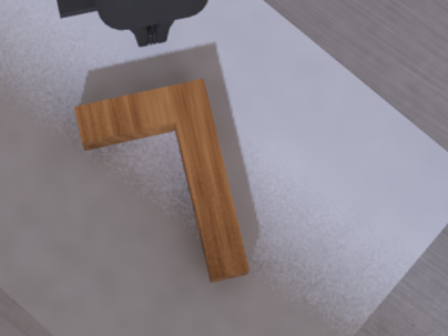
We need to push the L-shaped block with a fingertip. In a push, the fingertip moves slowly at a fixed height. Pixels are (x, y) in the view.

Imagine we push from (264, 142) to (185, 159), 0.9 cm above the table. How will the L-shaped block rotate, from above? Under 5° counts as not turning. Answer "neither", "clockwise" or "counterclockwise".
neither
